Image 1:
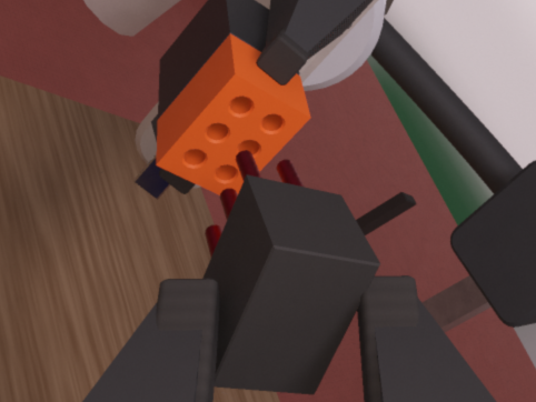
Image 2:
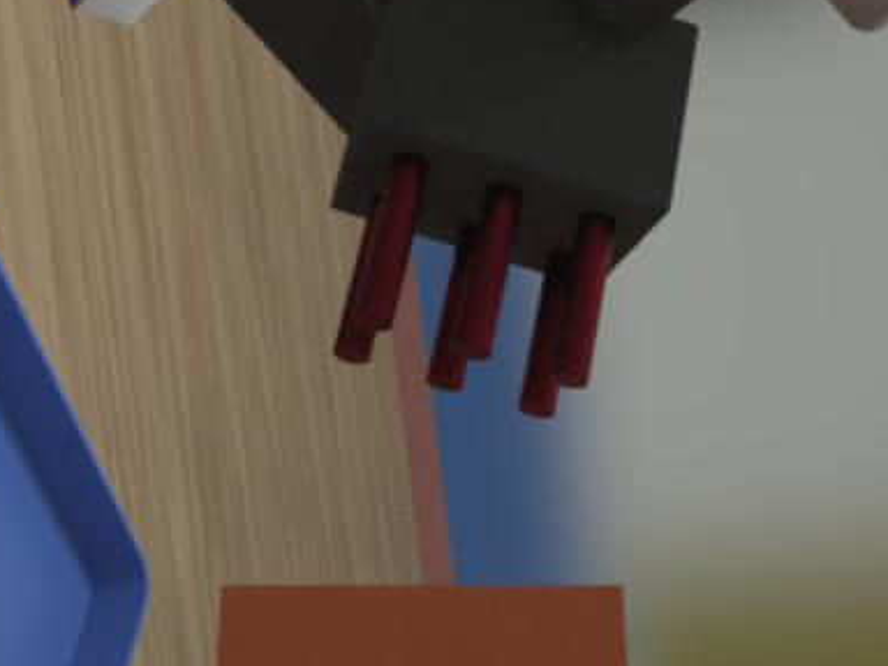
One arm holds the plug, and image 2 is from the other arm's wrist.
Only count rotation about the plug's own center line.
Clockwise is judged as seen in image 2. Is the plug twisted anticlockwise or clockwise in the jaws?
anticlockwise
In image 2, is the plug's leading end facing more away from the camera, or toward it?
toward
